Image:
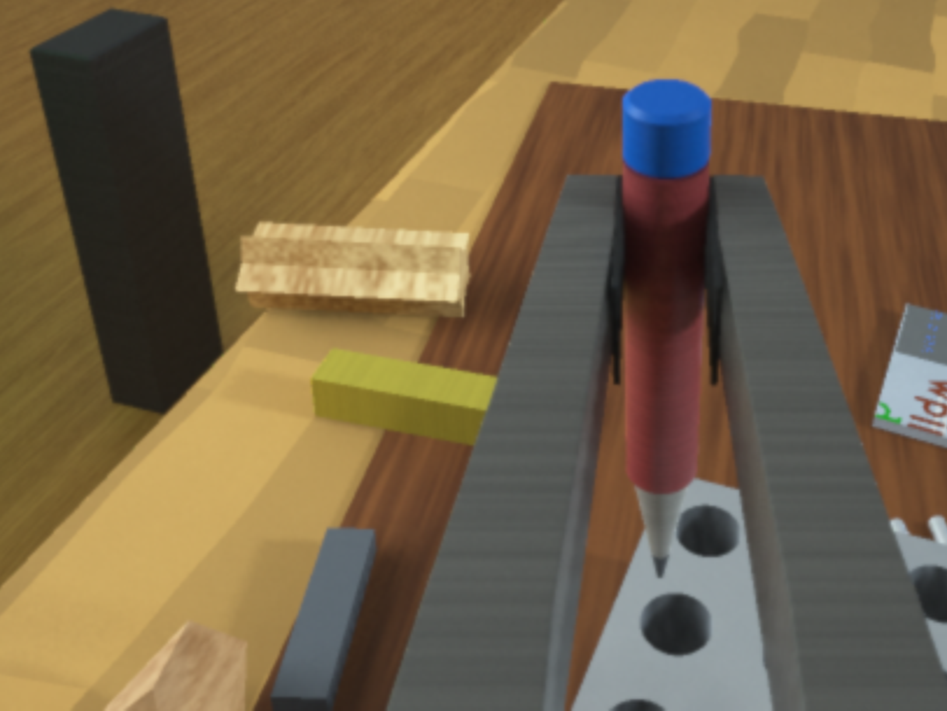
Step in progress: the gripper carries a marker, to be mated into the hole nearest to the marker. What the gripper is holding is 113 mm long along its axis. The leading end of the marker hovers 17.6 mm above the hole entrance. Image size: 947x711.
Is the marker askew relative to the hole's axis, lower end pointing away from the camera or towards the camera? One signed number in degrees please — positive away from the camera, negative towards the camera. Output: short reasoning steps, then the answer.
If it were straight, the marker would be seen about 40° from end-on
It's seen about 37° from end-on
Its top leans 40 - 37 = 3° towards the camera, so its lower end points away from the camera
Answer: +3
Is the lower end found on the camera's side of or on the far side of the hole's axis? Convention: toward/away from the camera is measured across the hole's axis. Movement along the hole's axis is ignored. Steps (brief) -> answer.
Lower end at (660, 575), hole at (676, 623)
Gap along the axis ≈ 17.6 mm
Pushed straight in, it lands at (655, 631)
Its miss has a component of 10.3 px towards the camera
Scale that way ≈ 3.97 px/mm
Offset = 10.3 / 3.97 = 2.6 mm
Answer: camera's side
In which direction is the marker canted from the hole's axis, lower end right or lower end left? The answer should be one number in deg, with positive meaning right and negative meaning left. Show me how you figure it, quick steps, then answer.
Lower end at (660, 575)
50 mm back along its center line: (662, 399)
If it were straight, that would be at (676, 390)
The difference has a component of 12.2 px left
At about 5.4 px/mm, that's 12.2 / 5.4 = 2.3 mm
Its top leans asin(2.3 / 50) = 3° that way, so its lower end points right
Answer: +3
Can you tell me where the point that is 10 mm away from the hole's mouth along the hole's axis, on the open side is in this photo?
(679, 592)
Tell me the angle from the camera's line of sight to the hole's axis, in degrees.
38°
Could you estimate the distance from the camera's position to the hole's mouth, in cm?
25.8 cm
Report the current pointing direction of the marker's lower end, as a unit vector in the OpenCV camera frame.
[-0.01, 0.85, 0.52]
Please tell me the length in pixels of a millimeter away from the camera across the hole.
3.9
